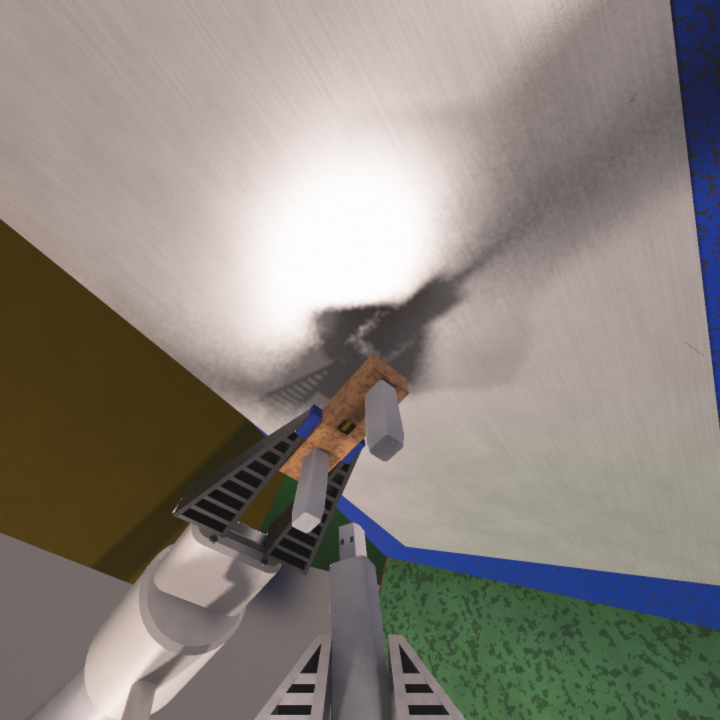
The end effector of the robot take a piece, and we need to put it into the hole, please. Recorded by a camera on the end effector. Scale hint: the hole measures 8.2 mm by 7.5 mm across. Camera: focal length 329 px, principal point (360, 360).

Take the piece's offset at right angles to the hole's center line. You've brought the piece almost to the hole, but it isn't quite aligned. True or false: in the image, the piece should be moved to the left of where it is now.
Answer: True
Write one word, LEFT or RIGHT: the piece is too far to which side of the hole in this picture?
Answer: RIGHT
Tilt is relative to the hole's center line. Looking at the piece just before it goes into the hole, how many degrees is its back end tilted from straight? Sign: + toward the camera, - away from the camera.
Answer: -8.3°
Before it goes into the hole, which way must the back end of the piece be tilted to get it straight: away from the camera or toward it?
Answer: The back end must be tilted 8.3° toward the camera.
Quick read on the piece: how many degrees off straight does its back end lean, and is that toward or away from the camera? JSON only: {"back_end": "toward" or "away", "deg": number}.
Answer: {"back_end": "away", "deg": 8.3}
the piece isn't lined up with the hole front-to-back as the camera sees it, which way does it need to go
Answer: back, away from the camera
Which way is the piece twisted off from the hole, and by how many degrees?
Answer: Clockwise, 29.1°
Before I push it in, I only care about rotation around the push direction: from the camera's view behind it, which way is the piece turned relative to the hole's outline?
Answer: Clockwise
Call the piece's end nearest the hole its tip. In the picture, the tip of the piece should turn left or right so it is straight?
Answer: right
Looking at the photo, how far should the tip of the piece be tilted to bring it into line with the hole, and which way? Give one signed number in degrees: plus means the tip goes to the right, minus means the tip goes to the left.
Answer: 5.1°
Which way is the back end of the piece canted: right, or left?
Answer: It's canted right.
